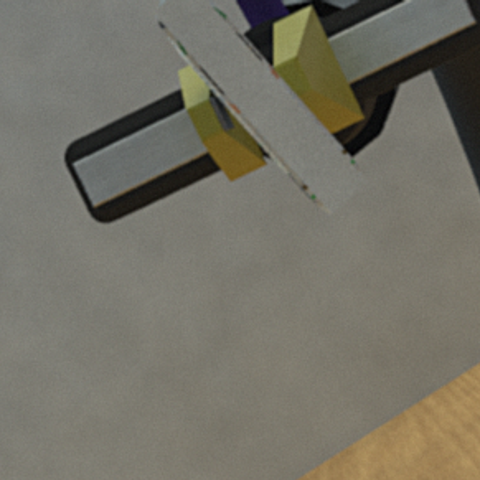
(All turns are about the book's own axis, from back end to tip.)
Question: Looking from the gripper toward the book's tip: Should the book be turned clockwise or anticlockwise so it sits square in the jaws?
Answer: Anticlockwise

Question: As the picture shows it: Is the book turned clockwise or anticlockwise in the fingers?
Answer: Anticlockwise
